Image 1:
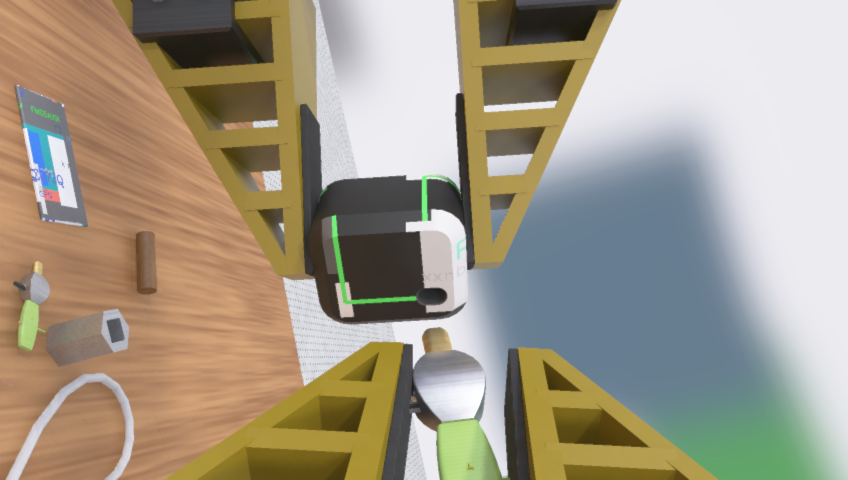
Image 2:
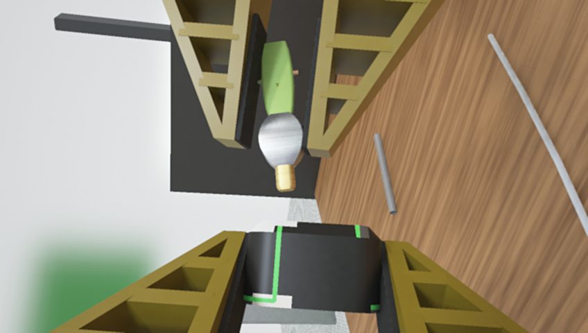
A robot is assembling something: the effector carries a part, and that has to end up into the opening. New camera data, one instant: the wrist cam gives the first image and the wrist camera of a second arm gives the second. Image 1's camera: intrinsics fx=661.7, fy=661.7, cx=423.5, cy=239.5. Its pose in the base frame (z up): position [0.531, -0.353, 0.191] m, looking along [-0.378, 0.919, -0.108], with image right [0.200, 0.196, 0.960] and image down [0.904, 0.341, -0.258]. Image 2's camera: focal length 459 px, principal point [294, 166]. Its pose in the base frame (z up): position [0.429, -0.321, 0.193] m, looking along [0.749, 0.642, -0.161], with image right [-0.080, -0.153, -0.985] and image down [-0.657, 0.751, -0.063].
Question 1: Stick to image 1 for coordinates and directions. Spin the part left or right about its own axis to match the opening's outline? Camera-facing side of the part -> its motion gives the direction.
left
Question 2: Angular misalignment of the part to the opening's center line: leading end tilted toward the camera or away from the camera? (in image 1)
toward
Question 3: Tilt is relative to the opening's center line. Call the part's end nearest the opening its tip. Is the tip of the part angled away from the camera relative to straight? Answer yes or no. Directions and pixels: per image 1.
no
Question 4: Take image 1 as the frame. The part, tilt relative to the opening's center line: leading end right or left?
left
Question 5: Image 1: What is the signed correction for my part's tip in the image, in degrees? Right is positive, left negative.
9°
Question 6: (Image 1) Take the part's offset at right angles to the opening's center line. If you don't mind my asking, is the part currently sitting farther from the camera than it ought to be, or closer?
farther
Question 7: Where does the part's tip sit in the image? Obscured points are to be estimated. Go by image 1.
[434, 332]
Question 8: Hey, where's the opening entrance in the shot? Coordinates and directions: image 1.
[431, 296]
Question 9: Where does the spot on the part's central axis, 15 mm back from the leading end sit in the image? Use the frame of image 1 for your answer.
[452, 404]
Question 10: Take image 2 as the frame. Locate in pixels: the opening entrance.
[284, 226]
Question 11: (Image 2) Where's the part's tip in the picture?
[286, 190]
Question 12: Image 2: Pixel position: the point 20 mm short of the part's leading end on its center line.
[280, 110]
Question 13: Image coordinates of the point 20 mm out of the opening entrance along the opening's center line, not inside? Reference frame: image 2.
[290, 139]
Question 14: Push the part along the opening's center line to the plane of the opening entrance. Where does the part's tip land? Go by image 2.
[283, 226]
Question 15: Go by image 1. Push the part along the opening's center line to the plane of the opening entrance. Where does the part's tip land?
[433, 301]
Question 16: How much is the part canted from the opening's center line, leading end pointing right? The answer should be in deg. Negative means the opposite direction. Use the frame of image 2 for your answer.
8
